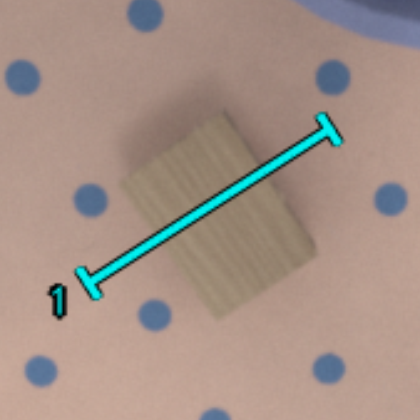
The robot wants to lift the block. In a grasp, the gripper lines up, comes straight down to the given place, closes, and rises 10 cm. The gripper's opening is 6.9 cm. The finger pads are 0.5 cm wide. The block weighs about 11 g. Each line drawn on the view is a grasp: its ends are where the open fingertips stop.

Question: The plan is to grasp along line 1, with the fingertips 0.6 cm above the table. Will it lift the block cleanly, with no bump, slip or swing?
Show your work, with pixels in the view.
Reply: Open fingertips: [88, 283] and [329, 129]
Way in: clear.
The fingers overlap it by 0.9 cm from their tips.
Width at the pads: 2.8 cm
Once gripped, the pads press on it head-on.
Weight: about 11 g
Center of mass: [220, 213], 0.3 cm horizontally from the middle of where it's gripped
The pads can hold that.
Answer: Yes.
